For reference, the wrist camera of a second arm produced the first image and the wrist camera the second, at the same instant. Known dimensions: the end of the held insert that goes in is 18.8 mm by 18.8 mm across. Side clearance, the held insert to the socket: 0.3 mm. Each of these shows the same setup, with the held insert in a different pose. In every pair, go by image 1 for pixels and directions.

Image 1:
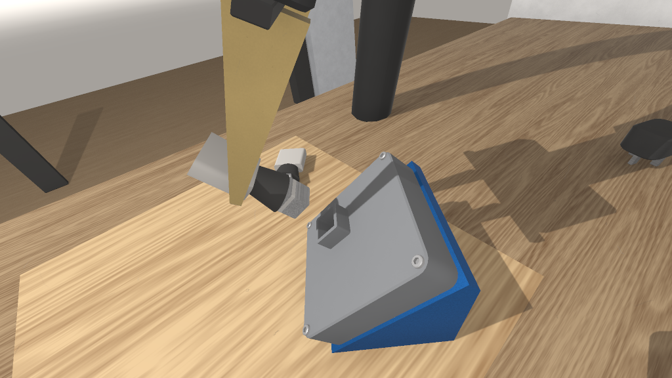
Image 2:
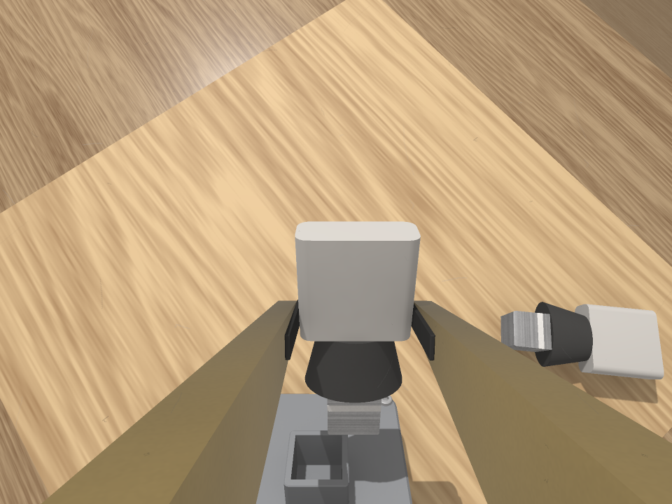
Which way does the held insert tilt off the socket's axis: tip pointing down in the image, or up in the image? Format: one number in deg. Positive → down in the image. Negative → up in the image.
0
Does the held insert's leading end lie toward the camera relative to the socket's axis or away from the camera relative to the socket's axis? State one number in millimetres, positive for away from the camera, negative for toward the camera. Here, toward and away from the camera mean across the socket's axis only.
13.4
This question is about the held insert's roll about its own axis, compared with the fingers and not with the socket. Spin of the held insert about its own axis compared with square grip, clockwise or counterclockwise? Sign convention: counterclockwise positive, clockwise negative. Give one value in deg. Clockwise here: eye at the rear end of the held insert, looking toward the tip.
0
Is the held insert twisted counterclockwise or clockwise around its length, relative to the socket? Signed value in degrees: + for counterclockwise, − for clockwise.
0
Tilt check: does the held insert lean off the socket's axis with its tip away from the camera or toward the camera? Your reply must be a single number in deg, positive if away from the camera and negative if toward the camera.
0
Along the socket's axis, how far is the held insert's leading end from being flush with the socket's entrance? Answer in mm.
18.1 mm

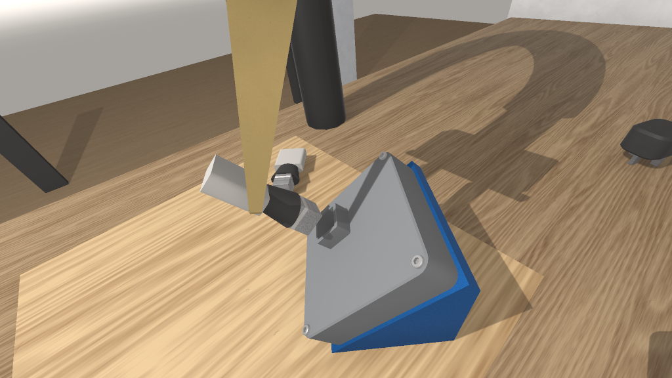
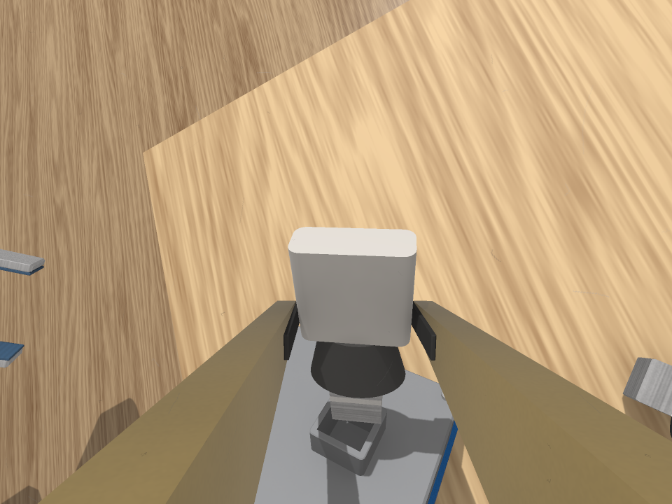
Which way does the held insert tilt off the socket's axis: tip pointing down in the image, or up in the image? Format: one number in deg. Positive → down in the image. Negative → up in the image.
-1
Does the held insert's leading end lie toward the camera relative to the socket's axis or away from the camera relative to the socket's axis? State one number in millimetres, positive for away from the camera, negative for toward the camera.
4.4
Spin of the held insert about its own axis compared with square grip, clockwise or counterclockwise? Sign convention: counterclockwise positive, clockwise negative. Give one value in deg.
-8
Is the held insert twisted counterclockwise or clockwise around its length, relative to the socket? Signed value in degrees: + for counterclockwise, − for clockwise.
21
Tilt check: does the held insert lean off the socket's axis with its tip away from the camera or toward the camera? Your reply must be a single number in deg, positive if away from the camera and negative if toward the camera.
2
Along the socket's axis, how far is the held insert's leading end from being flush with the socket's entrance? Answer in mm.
8.9 mm

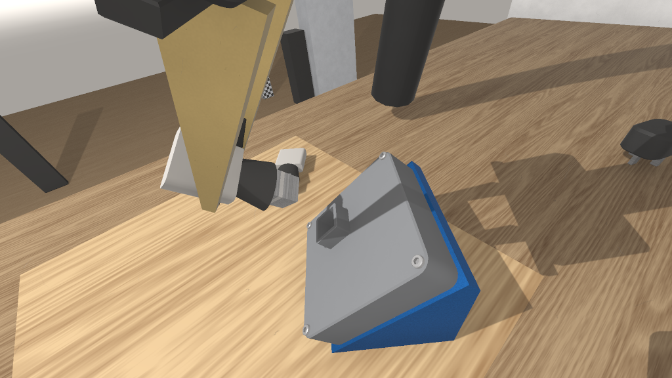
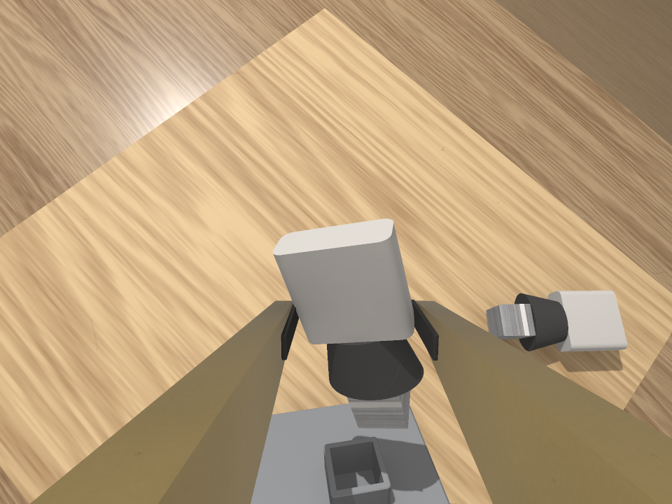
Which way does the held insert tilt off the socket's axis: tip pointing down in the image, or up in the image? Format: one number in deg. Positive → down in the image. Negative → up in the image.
-9
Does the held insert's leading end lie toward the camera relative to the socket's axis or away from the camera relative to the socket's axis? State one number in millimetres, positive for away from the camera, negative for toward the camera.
8.9
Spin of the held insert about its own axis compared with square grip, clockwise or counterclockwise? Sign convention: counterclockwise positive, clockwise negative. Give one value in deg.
-12
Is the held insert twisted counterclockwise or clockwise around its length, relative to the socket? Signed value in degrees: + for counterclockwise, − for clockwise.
-22
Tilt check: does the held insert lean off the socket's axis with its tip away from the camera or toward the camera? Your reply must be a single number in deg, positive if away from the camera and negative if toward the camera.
11
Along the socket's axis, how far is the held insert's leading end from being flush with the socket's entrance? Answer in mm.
31.5 mm

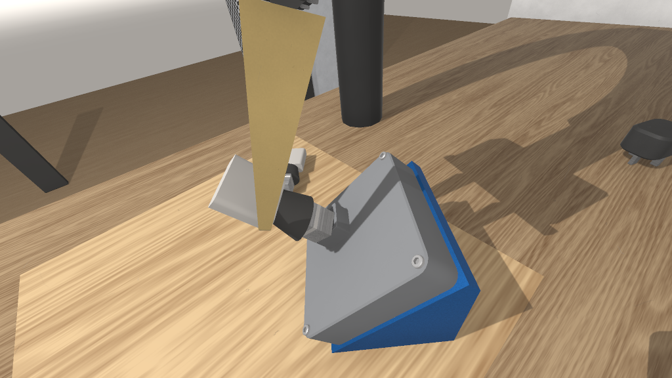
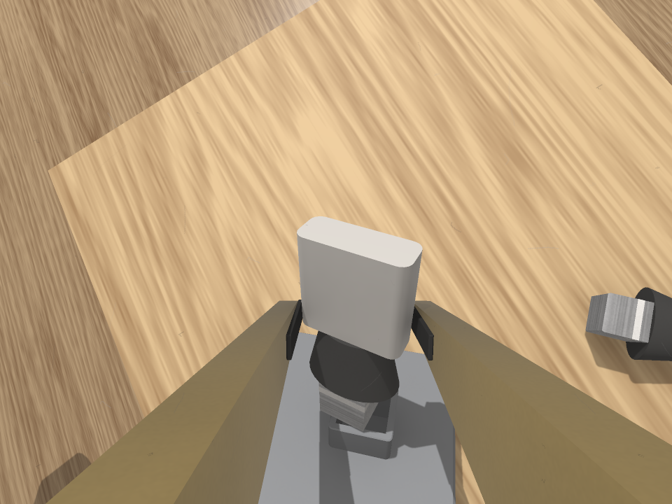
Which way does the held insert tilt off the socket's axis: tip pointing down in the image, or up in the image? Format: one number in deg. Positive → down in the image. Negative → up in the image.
0
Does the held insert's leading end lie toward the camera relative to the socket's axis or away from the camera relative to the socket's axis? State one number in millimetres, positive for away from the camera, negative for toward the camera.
-3.7
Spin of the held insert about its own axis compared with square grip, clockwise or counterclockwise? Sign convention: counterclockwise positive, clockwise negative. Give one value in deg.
-29
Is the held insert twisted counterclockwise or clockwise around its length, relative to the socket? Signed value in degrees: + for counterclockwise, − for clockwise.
-16
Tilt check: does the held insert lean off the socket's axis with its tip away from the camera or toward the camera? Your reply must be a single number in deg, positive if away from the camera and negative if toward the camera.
0
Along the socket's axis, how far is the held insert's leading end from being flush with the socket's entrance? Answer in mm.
0.1 mm

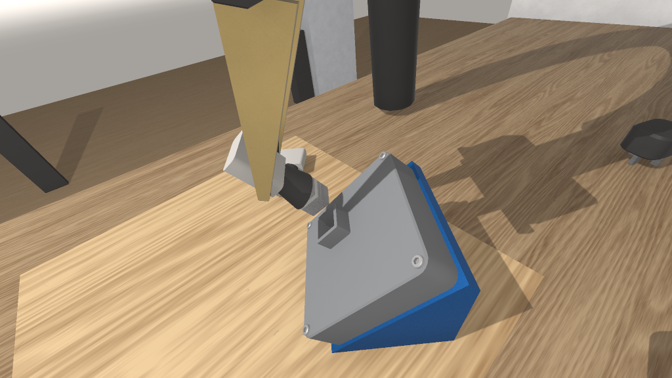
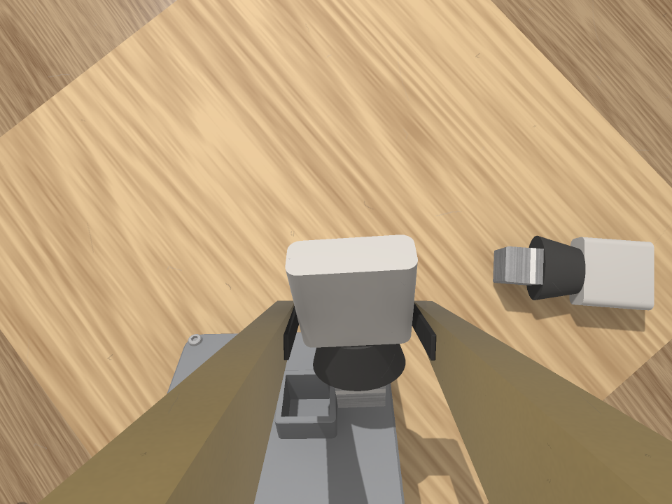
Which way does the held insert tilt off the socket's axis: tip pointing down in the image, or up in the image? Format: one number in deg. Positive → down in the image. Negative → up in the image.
3
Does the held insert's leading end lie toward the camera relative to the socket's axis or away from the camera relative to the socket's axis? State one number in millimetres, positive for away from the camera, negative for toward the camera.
18.9
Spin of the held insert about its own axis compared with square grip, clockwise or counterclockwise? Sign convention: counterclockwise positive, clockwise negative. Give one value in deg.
0
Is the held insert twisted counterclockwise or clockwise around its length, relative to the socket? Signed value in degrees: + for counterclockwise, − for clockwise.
0
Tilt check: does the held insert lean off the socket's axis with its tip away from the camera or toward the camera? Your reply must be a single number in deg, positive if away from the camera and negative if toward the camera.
6
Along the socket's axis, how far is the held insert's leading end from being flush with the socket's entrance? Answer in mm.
2.5 mm

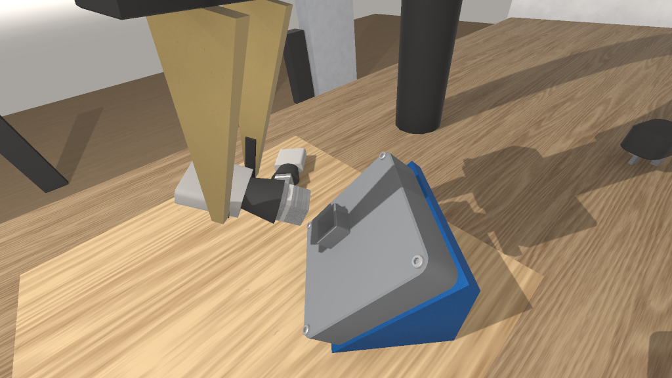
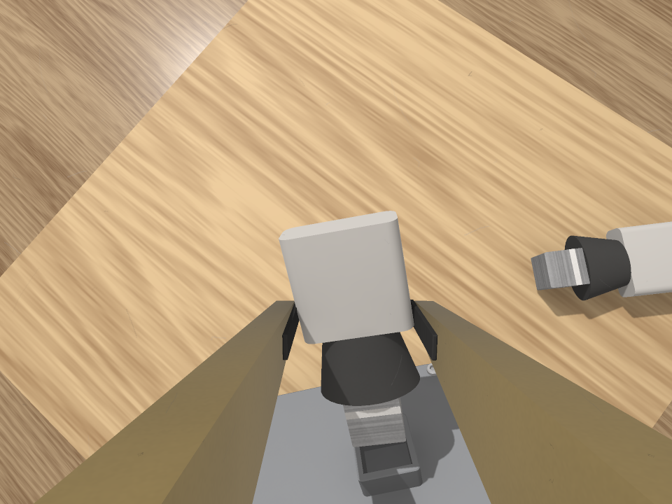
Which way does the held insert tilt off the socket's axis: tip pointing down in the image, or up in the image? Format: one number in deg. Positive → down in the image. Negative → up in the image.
-11
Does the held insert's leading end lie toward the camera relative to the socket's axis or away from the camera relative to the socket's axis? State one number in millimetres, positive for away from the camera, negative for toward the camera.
-2.4
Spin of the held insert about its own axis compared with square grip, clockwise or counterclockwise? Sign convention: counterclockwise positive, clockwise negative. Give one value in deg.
-3
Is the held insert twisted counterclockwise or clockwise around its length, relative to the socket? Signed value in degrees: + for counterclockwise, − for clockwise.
-6
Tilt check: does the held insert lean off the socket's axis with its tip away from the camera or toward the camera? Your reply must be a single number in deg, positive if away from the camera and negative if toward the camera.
-12
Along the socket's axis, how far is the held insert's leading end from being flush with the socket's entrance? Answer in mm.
20.7 mm
